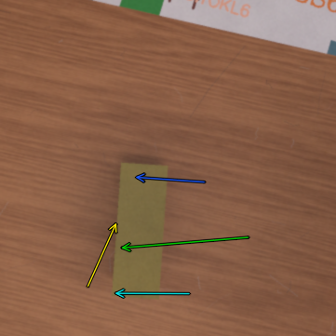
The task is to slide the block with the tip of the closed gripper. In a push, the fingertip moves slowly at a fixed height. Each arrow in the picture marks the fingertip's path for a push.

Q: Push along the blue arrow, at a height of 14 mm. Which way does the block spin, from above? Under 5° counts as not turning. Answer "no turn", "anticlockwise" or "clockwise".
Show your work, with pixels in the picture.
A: The push goes from [204, 182] to [136, 177].
In the picture, it goes mostly left.
The center of mass is at [138, 227].
The push's line passes above the center of mass.
Pushing left, above the center of mass, turns it counterclockwise.
Answer: anticlockwise
